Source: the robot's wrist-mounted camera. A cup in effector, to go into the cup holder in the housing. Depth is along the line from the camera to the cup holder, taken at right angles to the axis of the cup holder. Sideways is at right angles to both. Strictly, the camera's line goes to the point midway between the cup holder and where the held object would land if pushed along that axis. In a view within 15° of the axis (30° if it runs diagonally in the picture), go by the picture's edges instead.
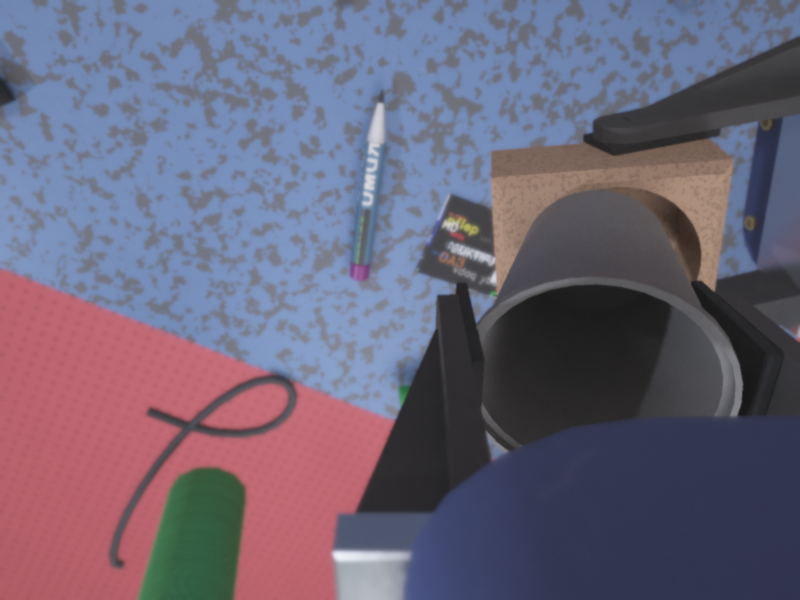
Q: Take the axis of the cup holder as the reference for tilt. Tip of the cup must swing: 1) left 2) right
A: 1

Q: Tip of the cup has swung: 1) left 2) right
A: 2

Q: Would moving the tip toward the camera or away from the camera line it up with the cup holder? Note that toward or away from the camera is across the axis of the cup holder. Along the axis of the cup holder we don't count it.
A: Away

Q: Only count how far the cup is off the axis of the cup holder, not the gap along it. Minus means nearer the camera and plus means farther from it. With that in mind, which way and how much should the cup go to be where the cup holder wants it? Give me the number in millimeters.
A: +7 mm
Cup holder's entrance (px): (609, 269)
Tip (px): (593, 254)
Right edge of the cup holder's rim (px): (699, 239)
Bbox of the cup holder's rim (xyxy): [522, 187, 701, 340]
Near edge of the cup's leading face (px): (571, 194)
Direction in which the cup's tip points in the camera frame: [0.27, -0.53, 0.81]
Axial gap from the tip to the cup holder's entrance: 3 mm
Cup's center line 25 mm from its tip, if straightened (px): (610, 305)
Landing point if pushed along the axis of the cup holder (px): (591, 249)
